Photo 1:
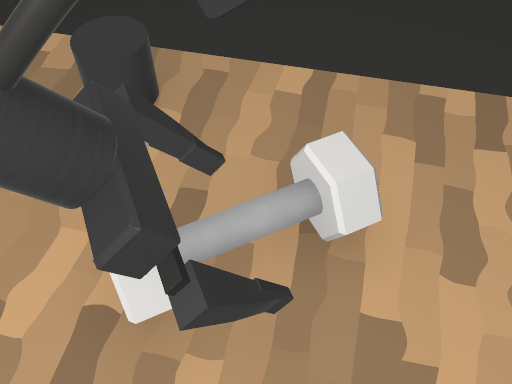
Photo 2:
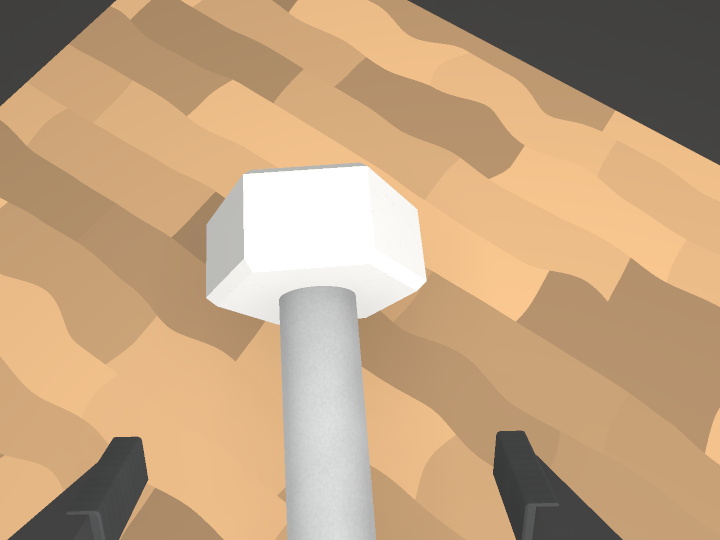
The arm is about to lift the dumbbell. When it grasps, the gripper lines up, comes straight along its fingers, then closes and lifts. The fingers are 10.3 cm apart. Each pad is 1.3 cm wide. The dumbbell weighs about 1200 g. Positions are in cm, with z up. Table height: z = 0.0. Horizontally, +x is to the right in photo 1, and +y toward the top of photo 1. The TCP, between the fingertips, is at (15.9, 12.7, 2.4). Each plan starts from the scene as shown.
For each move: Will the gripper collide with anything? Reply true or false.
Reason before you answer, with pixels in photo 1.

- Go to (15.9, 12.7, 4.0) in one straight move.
Path of the gripper's tip: (245, 226) to (244, 210)
Height above the table: 2.4 cm to 4.0 cm
Nothing is in the way.
Answer: false

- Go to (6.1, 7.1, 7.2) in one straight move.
Path of the gripper's tip: (245, 226) to (41, 263)
Height above the table: 2.4 cm to 7.2 cm
Nothing is in the way.
Answer: false

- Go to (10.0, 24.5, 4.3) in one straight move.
Path of the gripper's tip: (245, 226) to (165, 81)
Height above the table: 2.4 cm to 4.3 cm
After 3.7 cm, a finger hits the dumbbell at (233, 245).
Answer: true

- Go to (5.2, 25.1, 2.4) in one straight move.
Path of the gripper's tip: (245, 226) to (108, 96)
Height above the table: 2.4 cm to 2.4 cm
After 3.9 cm, a finger hits the dumbbell at (211, 253).
Answer: true

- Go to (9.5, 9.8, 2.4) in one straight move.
Path of the gripper's tip: (245, 226) to (136, 267)
Height above the table: 2.4 cm to 2.4 cm
Nothing is in the way.
Answer: false
